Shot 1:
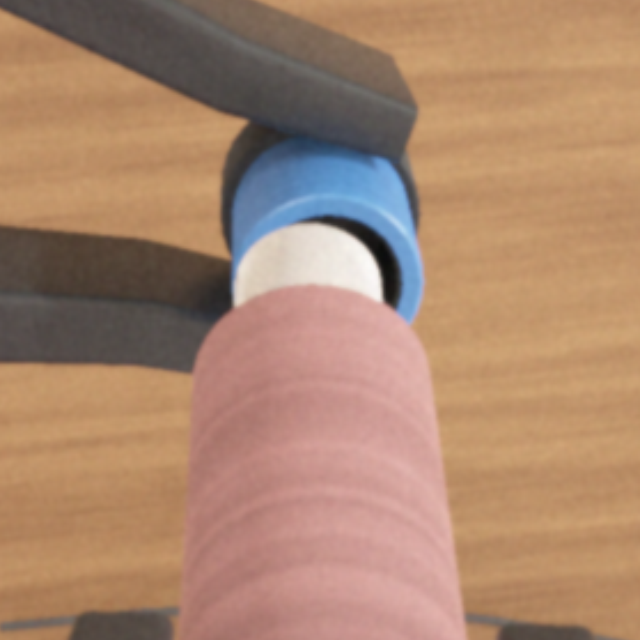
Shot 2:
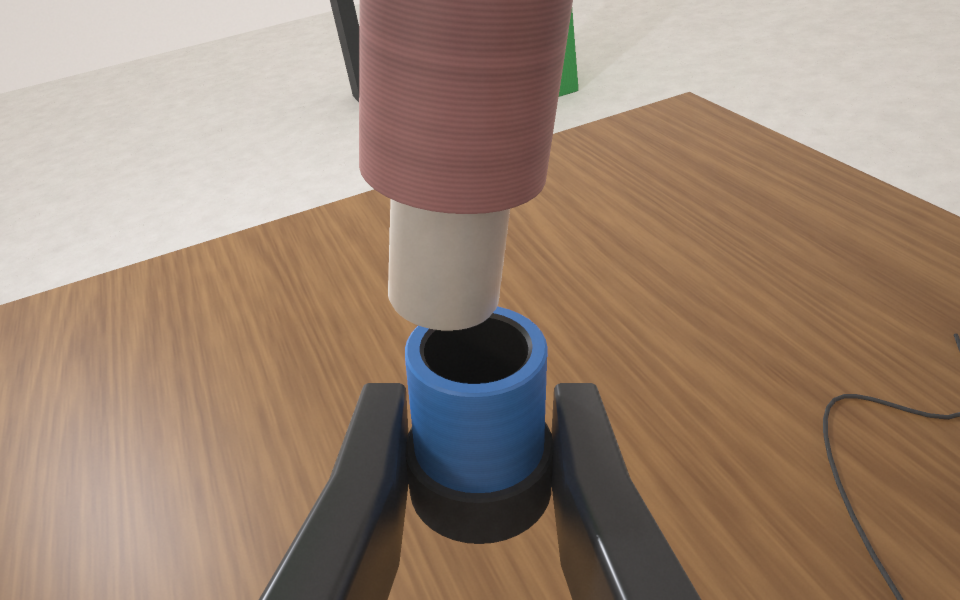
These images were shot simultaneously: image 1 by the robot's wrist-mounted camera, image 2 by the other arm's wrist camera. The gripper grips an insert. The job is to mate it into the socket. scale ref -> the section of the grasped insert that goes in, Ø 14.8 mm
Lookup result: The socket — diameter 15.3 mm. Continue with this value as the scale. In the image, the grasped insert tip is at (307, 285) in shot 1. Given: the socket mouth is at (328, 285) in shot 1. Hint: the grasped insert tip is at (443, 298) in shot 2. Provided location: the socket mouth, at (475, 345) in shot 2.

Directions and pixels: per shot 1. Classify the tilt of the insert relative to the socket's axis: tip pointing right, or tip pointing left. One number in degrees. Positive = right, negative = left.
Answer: 1

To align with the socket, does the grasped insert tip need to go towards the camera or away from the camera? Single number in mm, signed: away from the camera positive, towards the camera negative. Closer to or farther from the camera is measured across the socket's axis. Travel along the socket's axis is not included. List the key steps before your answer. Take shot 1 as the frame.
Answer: Shot 1: tip at (307, 285), socket at (328, 285)
Shot 2: tip at (443, 298), socket at (475, 345)
Let g be the gap along the axis, d the offset away from shot 1's camera, and s the offset to the right in shot 1
s ≈ -2.2 mm
In shot 1 it looks -0.3 mm out along the axis: 0.4 g + 0.92 d + 0.01 s = -0.3
In shot 2 it looks 6.5 mm out along the axis: 0.77 g + 0.25 d + 0.59 s = 6.5
Solving: g = 11.9 mm, d = -5.5 mm
Answer: 5.5

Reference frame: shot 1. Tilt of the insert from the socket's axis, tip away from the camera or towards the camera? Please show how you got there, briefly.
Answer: Tip at (307, 285)
50 mm back along its center line: (320, 598)
If it were straight, that would be at (329, 539)
The difference has a component of 59.5 px away from the camera
At about 10.68 px/mm, that's 59.5 / 10.68 = 5.6 mm
Its rear end leans asin(5.6 / 50) = 6° that way, so its tip points towards the camera
Answer: towards
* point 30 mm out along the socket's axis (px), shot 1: (341, 411)
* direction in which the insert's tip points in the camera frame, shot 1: [-0.04, -0.58, 0.82]
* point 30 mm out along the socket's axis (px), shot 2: (469, 159)
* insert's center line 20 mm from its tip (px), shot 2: (453, 161)
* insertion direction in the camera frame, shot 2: [0.02, 0.80, 0.59]
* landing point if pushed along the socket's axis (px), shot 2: (447, 365)
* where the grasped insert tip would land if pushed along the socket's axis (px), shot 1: (303, 241)
